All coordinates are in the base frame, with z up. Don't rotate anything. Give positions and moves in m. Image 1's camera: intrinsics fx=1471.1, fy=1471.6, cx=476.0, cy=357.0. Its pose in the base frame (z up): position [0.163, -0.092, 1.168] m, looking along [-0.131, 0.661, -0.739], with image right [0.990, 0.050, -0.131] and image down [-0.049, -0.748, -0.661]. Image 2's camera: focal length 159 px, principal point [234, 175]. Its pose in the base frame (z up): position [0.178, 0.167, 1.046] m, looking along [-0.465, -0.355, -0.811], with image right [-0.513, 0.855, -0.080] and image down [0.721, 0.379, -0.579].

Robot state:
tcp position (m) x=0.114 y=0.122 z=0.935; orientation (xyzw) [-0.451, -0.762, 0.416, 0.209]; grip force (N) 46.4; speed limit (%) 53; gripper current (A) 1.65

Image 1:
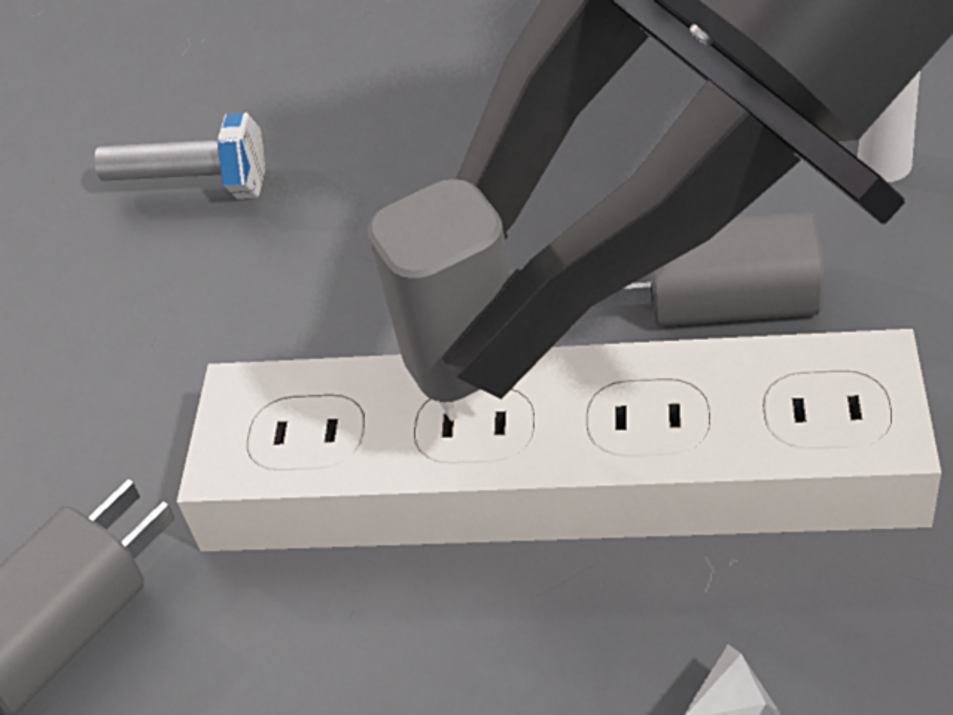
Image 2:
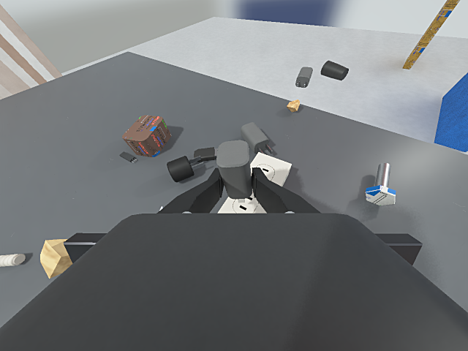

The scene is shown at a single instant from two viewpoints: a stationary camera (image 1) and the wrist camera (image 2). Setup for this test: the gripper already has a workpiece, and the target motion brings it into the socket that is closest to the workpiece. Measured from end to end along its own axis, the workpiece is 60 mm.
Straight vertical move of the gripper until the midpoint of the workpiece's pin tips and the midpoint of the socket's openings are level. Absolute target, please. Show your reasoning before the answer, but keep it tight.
Now at x=0.114 y=0.122 z=0.935
Move by x=0.000 y=0.000 z=-0.014
x: 0.114 + 0.000 = 0.114
y: 0.122 + 0.000 = 0.122
z: 0.935 - 0.014 = 0.921
So: x=0.114 y=0.122 z=0.921
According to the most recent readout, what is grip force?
46.4 N
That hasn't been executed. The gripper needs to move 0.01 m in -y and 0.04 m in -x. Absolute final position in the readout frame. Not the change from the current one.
x=0.074 y=0.112 z=0.935
